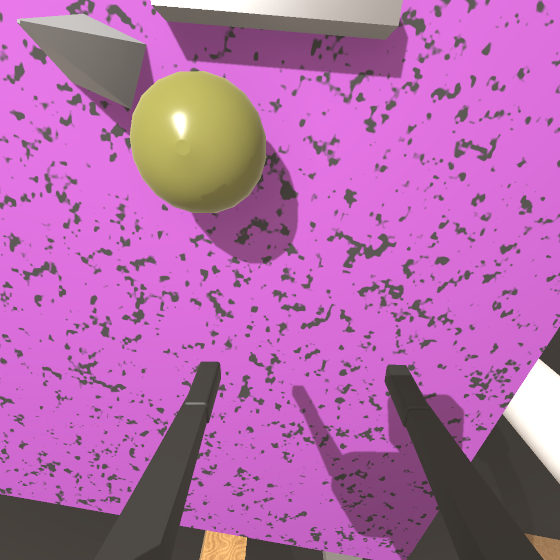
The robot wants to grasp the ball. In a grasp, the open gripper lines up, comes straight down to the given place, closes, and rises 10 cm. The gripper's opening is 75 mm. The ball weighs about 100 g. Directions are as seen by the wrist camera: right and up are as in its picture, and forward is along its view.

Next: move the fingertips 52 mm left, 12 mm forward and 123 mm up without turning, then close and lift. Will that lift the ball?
Yes.

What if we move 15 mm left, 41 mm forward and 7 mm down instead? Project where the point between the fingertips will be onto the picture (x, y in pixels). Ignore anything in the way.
(272, 364)

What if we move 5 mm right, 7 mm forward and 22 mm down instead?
(311, 414)

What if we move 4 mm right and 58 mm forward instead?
(303, 346)

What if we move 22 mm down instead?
(302, 421)

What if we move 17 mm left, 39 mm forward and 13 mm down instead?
(268, 376)

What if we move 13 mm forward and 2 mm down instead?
(301, 369)

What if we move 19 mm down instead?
(302, 414)

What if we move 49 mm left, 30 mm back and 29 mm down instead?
(174, 472)
